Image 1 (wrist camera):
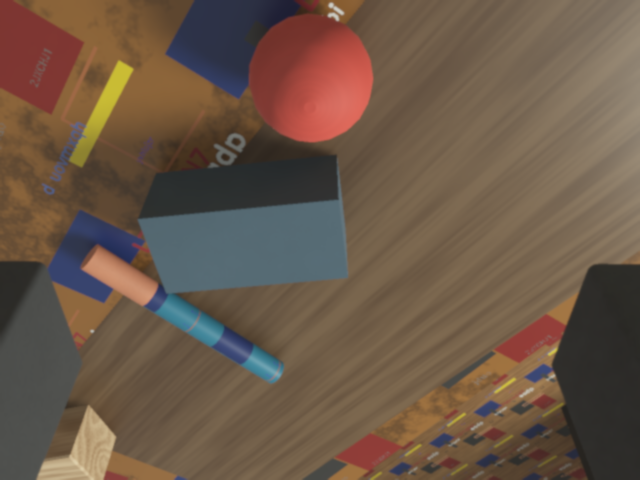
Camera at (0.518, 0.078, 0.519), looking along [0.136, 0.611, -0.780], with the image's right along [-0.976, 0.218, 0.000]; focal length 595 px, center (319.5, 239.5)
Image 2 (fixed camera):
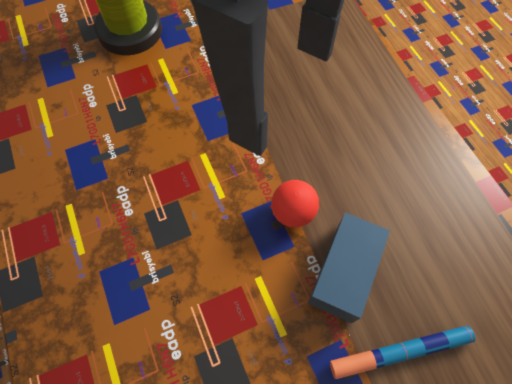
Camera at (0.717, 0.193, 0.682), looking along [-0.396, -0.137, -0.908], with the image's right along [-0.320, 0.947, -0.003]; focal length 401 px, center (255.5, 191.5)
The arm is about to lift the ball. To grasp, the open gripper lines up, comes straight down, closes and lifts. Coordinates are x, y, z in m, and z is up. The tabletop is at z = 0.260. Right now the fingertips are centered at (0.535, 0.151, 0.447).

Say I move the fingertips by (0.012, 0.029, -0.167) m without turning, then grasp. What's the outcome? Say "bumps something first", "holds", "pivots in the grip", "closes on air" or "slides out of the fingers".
holds
